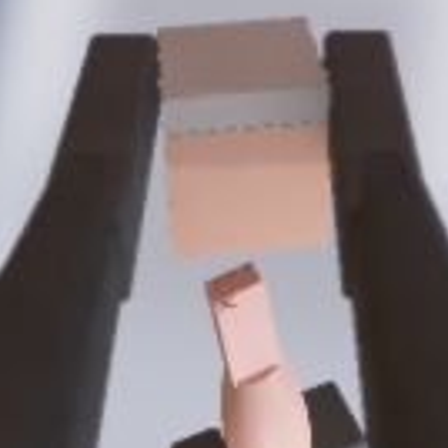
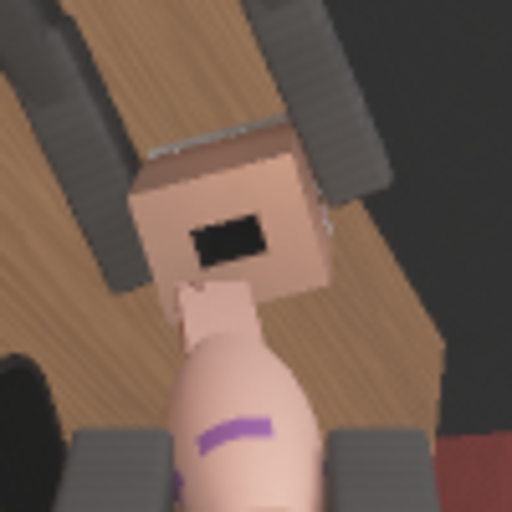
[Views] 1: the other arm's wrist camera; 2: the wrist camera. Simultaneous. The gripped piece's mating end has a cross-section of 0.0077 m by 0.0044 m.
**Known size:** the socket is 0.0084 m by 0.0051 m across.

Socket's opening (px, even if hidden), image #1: (243, 207)
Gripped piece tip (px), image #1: (233, 281)
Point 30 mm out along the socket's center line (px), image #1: (247, 368)
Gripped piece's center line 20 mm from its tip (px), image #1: (253, 369)
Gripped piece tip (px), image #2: (212, 299)
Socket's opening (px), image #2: (229, 241)
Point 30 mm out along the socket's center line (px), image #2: (208, 327)
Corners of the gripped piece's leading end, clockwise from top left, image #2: (177, 282), (246, 279), (247, 315), (177, 318)
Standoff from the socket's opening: 0.0148 m
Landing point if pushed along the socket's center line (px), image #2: (222, 258)
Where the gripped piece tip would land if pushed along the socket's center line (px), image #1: (231, 199)
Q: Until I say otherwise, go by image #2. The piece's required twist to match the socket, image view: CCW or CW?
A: CCW
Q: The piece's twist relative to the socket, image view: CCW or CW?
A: CW
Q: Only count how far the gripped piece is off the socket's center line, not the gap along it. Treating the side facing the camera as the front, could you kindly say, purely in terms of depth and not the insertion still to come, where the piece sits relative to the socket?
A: Behind it
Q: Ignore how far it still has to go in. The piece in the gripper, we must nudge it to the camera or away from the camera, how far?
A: To the camera, 2.3 mm.
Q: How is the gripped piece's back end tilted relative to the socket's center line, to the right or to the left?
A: Right
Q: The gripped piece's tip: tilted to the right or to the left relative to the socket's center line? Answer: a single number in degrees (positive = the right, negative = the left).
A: -9
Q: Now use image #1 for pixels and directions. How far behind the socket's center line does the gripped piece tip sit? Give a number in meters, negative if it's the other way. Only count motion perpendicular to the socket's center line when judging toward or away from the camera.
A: 0.0018
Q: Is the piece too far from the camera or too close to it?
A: Too far from the camera, by 1.8 mm.
